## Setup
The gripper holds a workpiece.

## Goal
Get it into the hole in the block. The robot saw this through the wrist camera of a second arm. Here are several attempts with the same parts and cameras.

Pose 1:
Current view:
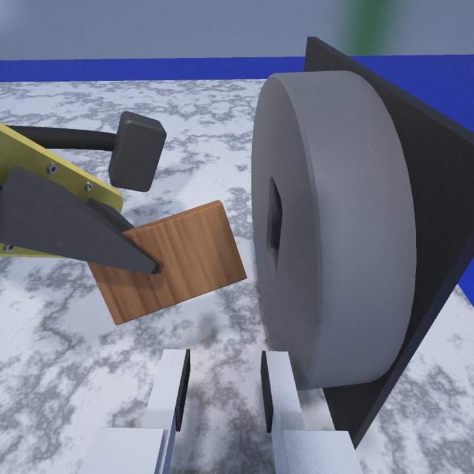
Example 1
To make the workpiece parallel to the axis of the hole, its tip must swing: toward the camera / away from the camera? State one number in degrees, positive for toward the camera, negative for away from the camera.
0

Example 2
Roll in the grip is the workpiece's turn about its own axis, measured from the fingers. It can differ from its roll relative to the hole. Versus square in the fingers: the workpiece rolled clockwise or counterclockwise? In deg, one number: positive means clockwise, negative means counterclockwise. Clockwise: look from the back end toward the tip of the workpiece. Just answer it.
19
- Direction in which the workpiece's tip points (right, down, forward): [0.94, -0.33, 0.08]

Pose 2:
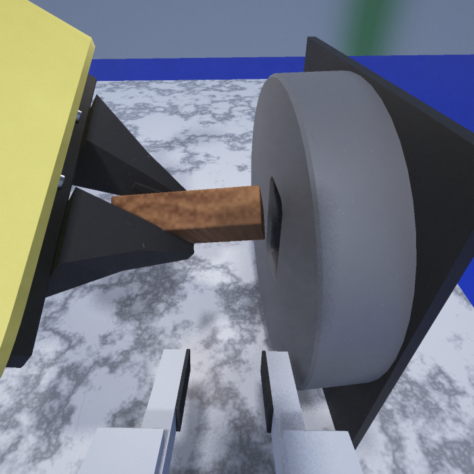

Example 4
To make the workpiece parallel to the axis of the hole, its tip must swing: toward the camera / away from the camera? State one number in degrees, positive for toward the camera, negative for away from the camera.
-11

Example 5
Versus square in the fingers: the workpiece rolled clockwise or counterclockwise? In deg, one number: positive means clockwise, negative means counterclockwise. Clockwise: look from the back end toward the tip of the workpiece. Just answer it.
24
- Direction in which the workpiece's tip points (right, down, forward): [0.99, -0.06, -0.11]

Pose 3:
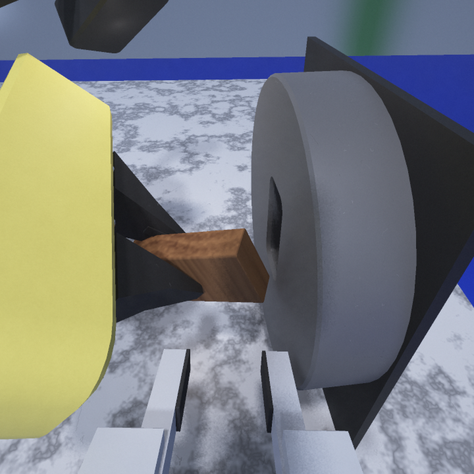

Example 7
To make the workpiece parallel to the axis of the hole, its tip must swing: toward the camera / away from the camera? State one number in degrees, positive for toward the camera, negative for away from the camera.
-30

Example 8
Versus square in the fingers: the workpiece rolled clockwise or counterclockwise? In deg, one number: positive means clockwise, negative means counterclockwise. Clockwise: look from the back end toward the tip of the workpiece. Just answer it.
-9
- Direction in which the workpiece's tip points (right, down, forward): [0.90, -0.06, -0.43]

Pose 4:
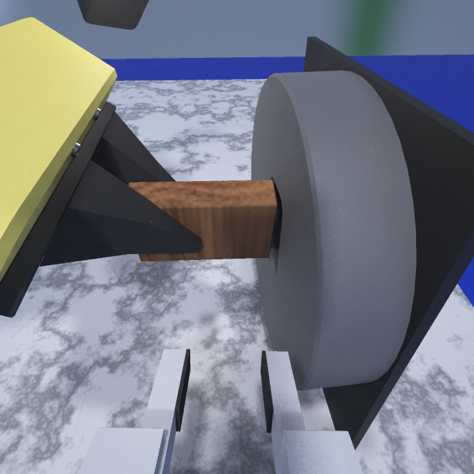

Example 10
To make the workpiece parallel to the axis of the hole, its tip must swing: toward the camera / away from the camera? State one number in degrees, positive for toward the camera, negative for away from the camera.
-2

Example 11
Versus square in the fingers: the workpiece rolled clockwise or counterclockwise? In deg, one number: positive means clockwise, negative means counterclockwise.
10
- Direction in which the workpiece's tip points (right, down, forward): [1.00, -0.03, 0.05]

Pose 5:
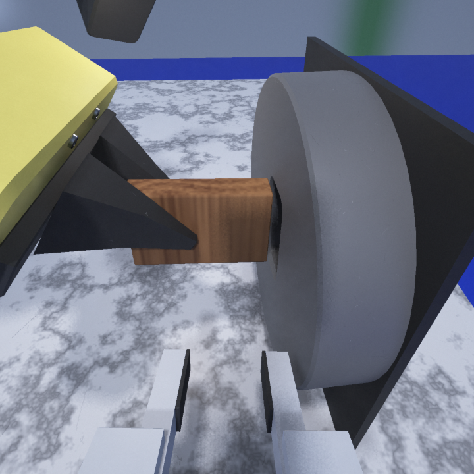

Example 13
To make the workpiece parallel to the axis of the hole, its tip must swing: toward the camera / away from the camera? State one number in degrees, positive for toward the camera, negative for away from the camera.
-1

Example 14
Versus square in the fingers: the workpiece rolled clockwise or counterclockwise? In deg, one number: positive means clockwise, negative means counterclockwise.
0
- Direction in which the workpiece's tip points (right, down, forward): [1.00, -0.02, 0.06]
